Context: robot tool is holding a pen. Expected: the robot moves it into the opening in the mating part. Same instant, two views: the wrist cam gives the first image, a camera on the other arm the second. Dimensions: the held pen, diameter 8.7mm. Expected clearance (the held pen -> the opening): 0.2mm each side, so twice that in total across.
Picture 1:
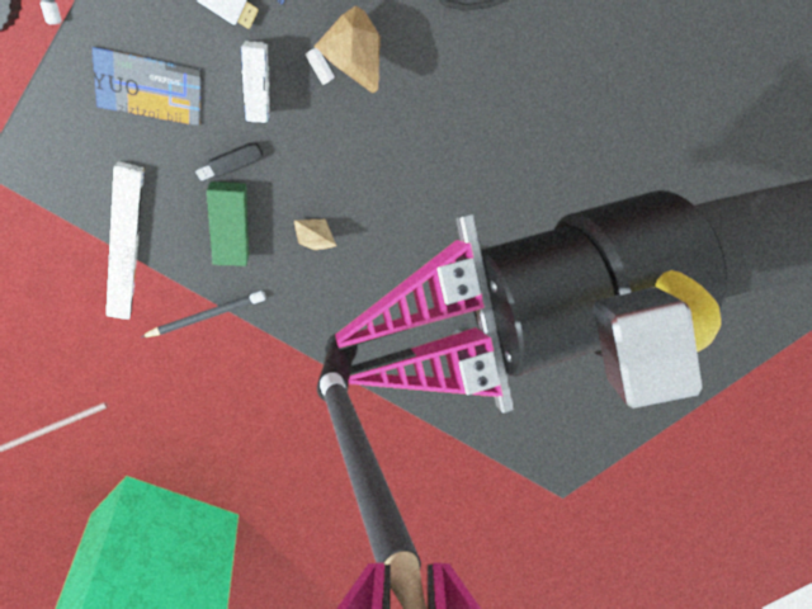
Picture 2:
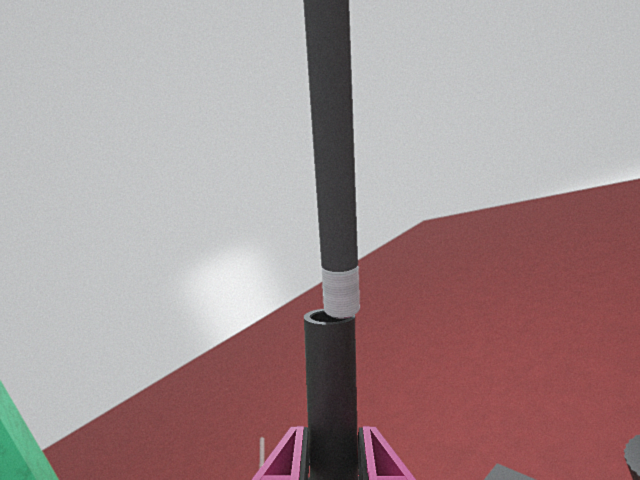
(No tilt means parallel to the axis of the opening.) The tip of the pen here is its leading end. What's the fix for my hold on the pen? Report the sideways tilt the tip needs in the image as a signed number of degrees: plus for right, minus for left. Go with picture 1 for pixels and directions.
12.2°
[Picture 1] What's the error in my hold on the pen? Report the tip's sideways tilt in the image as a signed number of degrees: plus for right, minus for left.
-12.2°
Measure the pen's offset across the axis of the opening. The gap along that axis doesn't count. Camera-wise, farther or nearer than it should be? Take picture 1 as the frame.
Nearer
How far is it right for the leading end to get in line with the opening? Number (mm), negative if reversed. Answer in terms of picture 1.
0.9
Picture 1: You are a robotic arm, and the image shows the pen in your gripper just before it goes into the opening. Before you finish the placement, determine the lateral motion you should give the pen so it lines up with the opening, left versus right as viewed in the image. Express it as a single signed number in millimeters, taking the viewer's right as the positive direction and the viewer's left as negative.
+0.9 mm
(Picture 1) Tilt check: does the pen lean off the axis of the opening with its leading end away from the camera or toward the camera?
away
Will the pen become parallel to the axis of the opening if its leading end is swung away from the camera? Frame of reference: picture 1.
no
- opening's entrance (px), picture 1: [332, 388]
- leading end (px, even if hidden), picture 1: [331, 382]
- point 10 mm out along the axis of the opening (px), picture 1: [329, 399]
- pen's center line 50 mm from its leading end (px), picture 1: [353, 440]
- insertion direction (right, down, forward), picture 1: [-0.05, -0.24, 0.97]
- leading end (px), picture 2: [342, 311]
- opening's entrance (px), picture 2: [329, 315]
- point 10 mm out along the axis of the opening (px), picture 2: [328, 276]
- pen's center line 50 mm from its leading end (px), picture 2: [331, 94]
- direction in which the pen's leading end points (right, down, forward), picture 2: [0.06, 0.94, 0.34]
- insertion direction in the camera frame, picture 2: [0.03, 0.99, 0.12]
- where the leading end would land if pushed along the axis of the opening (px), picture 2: [342, 316]
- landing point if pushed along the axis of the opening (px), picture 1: [331, 381]
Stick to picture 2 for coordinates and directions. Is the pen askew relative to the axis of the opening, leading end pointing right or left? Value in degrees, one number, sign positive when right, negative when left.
1.5
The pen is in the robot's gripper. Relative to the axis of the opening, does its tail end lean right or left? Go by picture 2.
left
